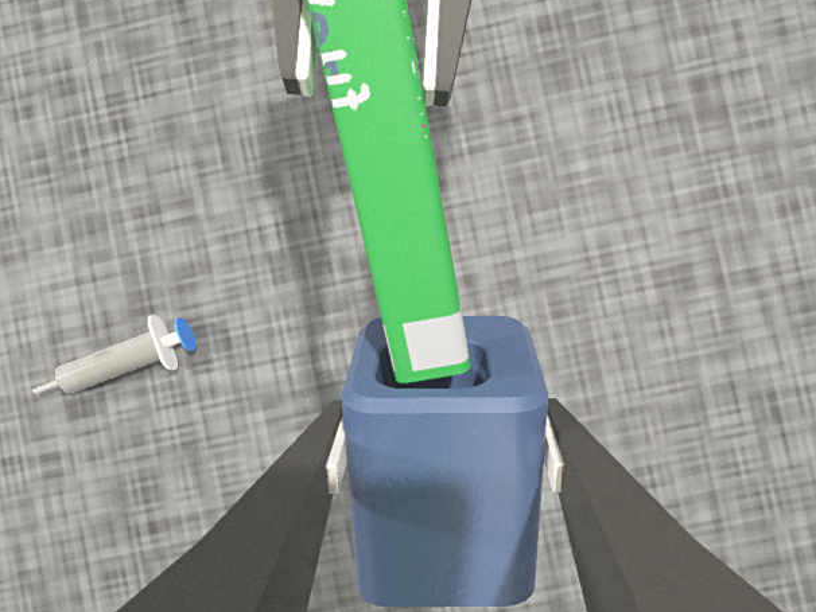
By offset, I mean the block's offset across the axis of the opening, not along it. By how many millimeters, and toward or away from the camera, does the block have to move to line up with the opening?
3.2 mm away from the camera.
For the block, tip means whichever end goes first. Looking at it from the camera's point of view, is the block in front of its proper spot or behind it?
front
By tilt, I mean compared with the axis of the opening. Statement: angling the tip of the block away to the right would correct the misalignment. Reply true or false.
false
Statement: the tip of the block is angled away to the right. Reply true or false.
true
